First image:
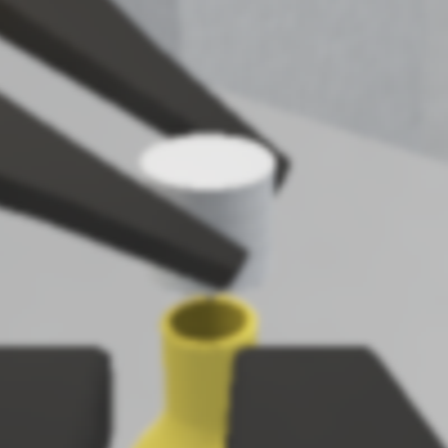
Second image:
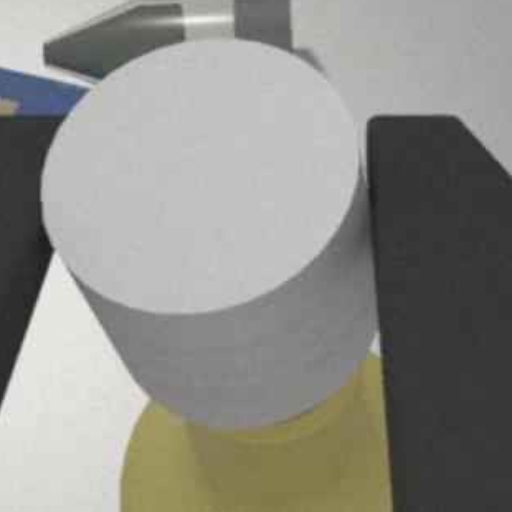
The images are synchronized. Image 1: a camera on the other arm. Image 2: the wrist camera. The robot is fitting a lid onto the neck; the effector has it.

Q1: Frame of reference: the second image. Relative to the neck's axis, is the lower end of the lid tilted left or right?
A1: right

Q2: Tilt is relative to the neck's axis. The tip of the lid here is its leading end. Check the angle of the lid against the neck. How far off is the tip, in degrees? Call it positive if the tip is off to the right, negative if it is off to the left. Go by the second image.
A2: +6°

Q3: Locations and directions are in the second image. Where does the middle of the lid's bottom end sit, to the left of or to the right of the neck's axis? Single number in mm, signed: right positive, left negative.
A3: -0.9

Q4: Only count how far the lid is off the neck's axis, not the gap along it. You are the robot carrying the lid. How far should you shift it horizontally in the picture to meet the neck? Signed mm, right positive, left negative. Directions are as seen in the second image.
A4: +0.9 mm

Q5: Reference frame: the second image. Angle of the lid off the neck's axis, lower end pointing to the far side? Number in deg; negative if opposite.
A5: -1

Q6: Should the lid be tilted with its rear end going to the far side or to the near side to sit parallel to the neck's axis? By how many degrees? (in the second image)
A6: near side, 1 deg
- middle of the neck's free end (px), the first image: [208, 320]
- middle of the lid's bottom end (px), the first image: [208, 269]
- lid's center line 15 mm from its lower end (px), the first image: [207, 179]
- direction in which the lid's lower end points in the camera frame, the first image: [-0.02, 0.90, 0.43]
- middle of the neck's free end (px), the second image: [266, 347]
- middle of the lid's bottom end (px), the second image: [247, 297]
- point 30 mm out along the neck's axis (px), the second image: [240, 138]
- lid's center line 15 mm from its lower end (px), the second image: [207, 191]
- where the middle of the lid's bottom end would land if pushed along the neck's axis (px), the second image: [255, 347]
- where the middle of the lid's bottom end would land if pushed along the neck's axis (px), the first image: [210, 317]

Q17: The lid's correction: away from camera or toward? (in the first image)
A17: Toward the camera.

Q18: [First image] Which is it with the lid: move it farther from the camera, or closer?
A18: Move it closer to the camera, 0.9 mm.
